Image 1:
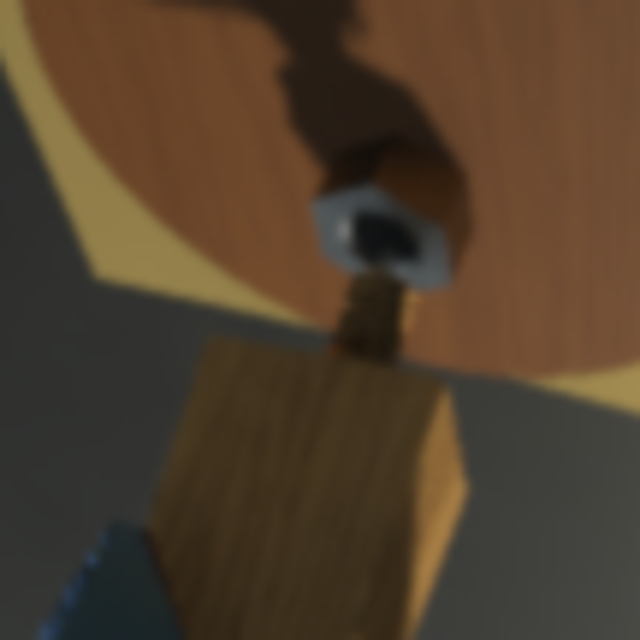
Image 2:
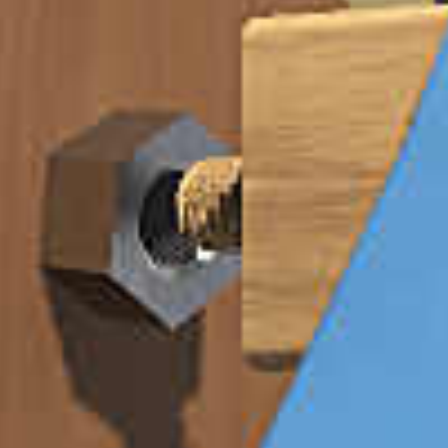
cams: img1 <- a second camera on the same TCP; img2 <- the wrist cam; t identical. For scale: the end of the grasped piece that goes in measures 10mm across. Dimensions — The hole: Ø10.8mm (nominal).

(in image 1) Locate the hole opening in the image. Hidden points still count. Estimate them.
x=381, y=243
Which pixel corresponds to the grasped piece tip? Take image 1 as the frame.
x=384, y=288
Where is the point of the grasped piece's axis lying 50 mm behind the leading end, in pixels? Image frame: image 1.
x=274, y=609
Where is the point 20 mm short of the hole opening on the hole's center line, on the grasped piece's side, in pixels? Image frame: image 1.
x=329, y=348
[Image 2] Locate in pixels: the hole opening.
x=180, y=220
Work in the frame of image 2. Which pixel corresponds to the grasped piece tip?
x=209, y=205
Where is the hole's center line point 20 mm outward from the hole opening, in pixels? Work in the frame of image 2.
x=325, y=237
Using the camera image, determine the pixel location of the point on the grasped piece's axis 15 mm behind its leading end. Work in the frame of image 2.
x=313, y=200
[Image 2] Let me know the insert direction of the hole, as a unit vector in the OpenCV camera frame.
[-0.71, -0.04, 0.71]
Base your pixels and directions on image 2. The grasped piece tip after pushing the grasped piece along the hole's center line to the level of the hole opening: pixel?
x=165, y=201
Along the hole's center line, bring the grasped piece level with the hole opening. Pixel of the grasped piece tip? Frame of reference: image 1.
x=399, y=256
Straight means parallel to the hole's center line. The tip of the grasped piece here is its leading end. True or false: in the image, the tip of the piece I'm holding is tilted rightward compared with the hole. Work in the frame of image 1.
False
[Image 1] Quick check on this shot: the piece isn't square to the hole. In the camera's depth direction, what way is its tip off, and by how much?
Toward the camera, 4°
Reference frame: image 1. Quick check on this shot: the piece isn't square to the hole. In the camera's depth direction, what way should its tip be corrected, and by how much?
Away from the camera, 4°
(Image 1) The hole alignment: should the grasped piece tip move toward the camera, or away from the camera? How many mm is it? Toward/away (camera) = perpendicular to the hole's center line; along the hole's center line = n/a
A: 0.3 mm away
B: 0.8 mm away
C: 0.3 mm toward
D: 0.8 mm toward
D
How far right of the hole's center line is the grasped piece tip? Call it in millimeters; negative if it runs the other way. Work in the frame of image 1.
3.2
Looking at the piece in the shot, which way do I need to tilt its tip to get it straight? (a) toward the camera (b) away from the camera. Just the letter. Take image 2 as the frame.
a
